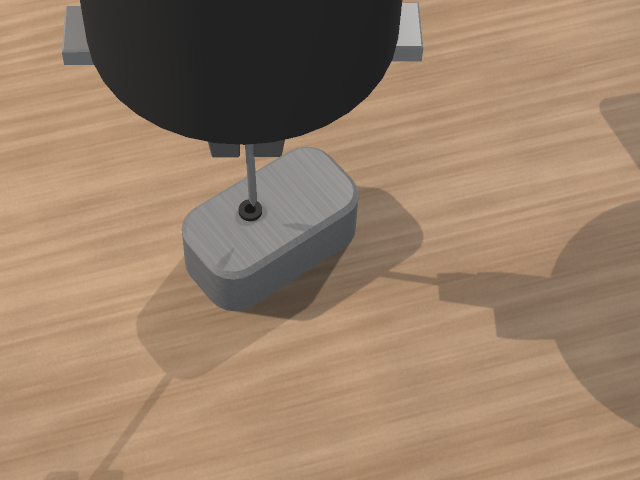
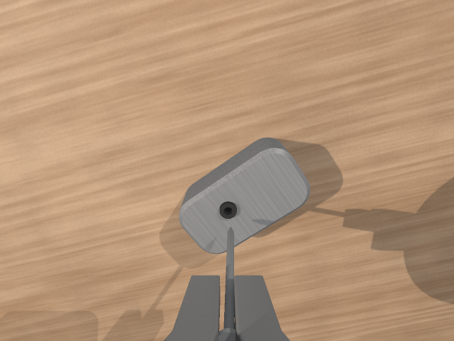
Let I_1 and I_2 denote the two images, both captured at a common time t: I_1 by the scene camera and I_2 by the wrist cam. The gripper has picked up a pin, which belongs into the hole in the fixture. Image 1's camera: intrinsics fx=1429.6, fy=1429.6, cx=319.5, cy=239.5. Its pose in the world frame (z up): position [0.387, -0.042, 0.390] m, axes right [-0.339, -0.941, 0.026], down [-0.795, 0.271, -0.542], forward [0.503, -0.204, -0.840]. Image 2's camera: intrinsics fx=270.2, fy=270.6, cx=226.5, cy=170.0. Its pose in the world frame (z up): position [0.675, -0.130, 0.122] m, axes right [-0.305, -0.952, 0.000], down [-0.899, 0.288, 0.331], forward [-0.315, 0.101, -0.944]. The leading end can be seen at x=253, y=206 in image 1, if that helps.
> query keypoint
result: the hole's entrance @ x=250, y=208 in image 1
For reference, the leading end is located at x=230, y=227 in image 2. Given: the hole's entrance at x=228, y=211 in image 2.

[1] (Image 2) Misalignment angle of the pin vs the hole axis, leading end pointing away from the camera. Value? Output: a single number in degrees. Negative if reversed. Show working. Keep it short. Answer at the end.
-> If it were straight, the pin would be seen about 31° from end-on
It's seen about 32° from end-on
Its back end leans 32 - 31 = 1° further from the camera, so its leading end points nearer to the camera
Answer: -1

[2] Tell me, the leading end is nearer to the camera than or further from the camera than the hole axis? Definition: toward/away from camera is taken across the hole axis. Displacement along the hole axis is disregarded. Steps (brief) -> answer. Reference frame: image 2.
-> Image 2: leading end at x=230, y=227, hole at x=228, y=211
Image 1: leading end at x=253, y=206, hole at x=250, y=208
Let g be the gap along the axis, d the offset away from image 2's camera, and s the offset to the right in image 2
s ≈ 0.9 mm
In image 2 it looks 6.2 mm out along the axis: 0.47 g + 0.88 d - 0.01 s = 6.2
In image 1 it looks 0.8 mm out along the axis: 0.56 g - 0.83 d = 0.8
Solving: g = 6.6 mm, d = 3.5 mm
Answer: Further

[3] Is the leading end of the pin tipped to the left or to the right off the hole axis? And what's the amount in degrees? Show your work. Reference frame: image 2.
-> Leading end at x=230, y=227
30 mm back along its center line: x=229, y=283
If it were straight, that would be at x=232, y=281
The difference has a component of 2.4 px to the left
At about 3.45 px/mm, that's 2.4 / 3.45 = 0.7 mm
Its back end leans asin(0.7 / 30) = 1° that way, so its leading end points to the right
Answer: Right, 1°

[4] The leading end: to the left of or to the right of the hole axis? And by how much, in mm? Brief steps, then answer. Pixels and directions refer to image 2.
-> Leading end at x=230, y=227, hole at x=228, y=211
Gap along the axis ≈ 6.7 mm
Pushed straight in, it lands at x=230, y=218
Its miss has a component of 2.3 px to the right
Scale that way ≈ 2.41 px/mm
Offset = 2.3 / 2.41 = 1.0 mm
Answer: Right, 1.0 mm
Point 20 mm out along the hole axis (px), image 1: x=249, y=171
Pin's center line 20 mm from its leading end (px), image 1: x=250, y=168
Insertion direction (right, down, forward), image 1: [-0.03, 0.54, 0.84]
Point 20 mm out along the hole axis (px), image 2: x=228, y=238
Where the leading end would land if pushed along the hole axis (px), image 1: x=253, y=218

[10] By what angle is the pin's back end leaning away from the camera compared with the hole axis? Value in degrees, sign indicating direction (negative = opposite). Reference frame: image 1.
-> -1
